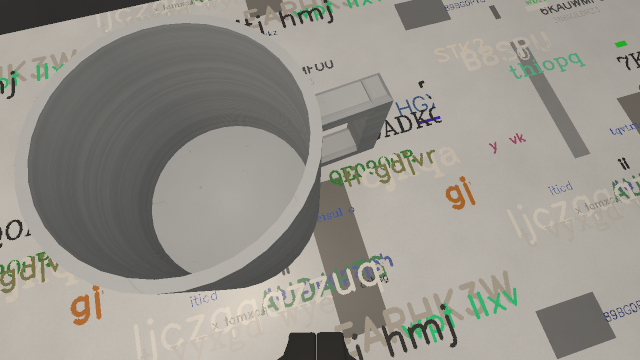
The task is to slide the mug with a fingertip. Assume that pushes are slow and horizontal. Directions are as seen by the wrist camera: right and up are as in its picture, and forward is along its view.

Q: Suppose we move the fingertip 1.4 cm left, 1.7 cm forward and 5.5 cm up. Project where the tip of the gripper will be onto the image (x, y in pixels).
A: (285, 216)

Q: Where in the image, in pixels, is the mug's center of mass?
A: (230, 177)

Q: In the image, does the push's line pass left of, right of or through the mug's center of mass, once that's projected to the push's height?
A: Right of it

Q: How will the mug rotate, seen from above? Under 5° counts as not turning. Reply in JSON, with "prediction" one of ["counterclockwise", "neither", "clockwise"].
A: {"prediction": "counterclockwise"}
